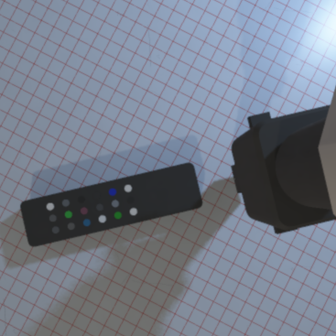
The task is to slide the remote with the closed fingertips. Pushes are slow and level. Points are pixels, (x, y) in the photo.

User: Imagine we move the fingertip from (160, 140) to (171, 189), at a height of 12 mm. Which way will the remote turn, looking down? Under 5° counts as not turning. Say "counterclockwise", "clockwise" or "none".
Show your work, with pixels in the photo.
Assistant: In the photo, it goes mostly down.
The center of mass is at (113, 204).
The push's line passes right of the center of mass.
Pushing down, right of the center of mass, turns it clockwise.
Answer: clockwise
